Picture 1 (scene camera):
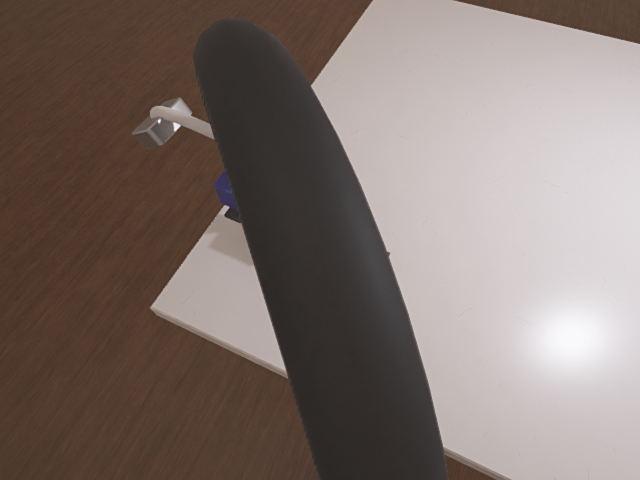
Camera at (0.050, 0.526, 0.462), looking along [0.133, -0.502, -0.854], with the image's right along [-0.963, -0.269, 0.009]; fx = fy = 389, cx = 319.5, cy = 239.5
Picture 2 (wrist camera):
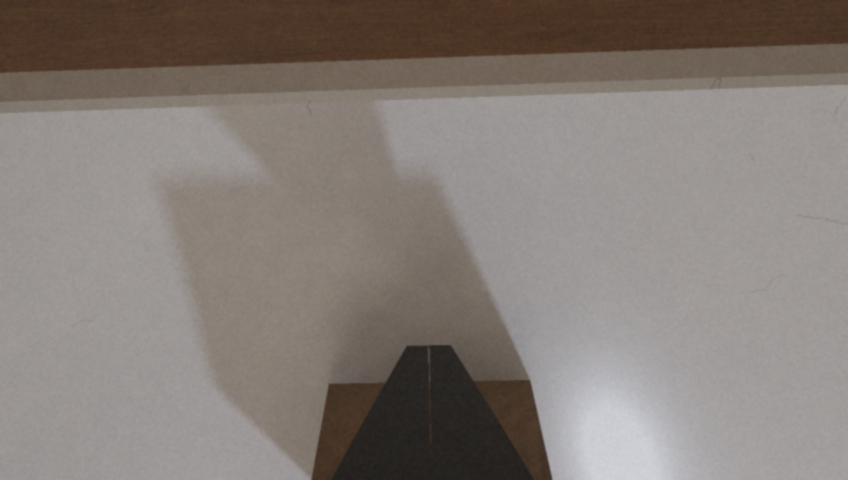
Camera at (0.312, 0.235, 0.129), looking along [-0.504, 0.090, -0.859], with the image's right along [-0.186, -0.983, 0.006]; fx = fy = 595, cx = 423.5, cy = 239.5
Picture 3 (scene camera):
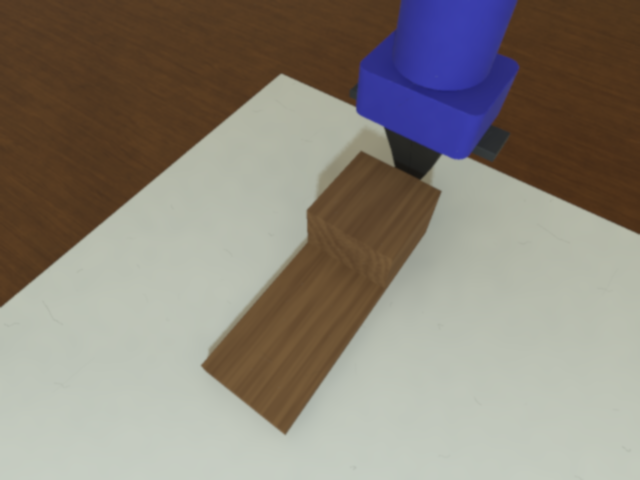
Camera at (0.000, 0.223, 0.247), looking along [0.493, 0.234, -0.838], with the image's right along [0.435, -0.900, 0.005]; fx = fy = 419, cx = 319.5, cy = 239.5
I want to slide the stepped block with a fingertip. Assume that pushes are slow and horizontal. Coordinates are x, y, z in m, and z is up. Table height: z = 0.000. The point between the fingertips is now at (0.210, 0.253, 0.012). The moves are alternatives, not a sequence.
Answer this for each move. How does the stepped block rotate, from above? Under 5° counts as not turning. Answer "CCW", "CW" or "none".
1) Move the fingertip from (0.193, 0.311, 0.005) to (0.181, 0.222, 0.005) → CW
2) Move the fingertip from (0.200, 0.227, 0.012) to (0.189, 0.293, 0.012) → CCW
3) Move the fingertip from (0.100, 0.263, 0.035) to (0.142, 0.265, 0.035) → none
